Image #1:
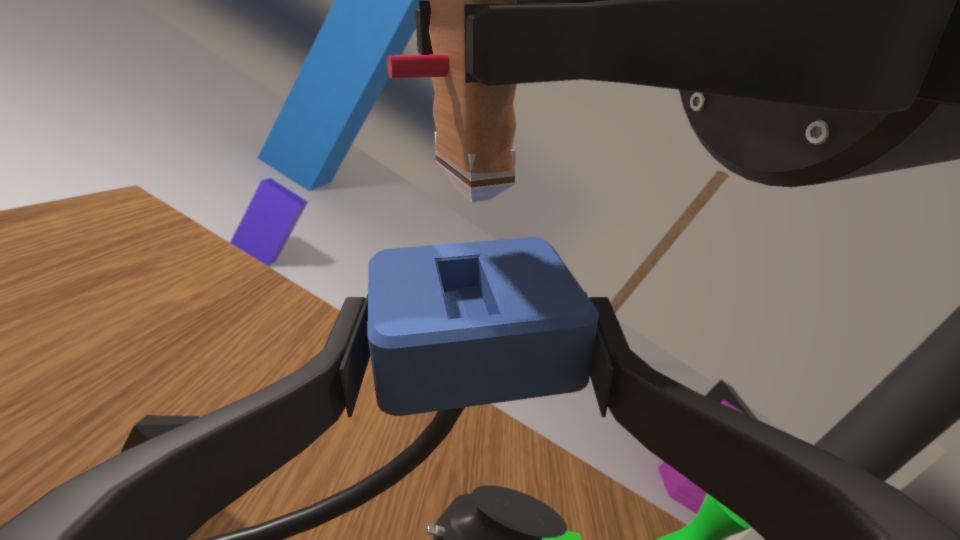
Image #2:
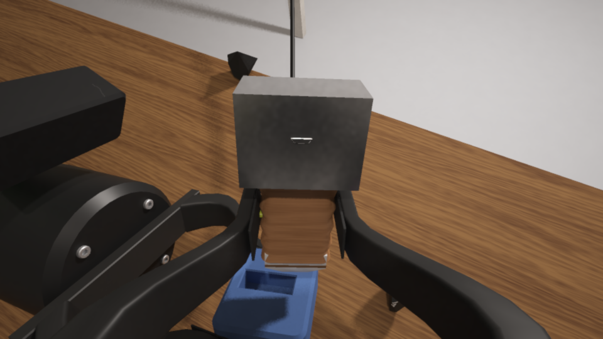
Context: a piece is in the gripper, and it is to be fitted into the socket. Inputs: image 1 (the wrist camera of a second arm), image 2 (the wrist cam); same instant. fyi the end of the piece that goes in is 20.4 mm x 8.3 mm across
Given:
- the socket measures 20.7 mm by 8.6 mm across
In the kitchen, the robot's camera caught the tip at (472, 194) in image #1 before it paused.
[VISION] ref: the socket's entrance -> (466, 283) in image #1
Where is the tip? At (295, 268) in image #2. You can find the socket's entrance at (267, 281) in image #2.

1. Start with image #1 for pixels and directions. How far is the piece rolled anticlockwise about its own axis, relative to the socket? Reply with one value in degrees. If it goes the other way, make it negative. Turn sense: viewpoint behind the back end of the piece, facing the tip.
11
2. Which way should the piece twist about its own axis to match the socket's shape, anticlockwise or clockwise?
clockwise
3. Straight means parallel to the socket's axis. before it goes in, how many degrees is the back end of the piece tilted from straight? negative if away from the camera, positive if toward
-3°
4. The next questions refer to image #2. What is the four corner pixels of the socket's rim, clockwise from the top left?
(245, 269), (295, 276), (291, 294), (238, 286)
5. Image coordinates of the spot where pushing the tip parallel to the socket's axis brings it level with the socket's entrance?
(295, 292)
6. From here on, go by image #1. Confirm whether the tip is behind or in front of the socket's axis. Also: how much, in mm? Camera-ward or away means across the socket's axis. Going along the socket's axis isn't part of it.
behind, 12.2 mm
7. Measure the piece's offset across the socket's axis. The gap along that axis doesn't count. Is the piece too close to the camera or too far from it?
Too far
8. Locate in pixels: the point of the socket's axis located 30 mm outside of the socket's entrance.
(463, 118)
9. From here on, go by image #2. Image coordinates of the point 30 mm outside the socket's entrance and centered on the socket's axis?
(261, 220)
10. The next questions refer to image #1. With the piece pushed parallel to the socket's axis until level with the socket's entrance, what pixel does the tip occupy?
(473, 252)
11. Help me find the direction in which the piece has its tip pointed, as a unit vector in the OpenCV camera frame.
[0.01, 0.89, 0.45]
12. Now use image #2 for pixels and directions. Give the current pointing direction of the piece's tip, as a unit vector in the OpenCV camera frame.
[-0.04, 0.86, 0.50]
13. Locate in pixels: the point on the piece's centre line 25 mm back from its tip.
(297, 211)
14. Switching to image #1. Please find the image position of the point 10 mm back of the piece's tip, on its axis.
(472, 142)
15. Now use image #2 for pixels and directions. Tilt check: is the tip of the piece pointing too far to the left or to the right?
left
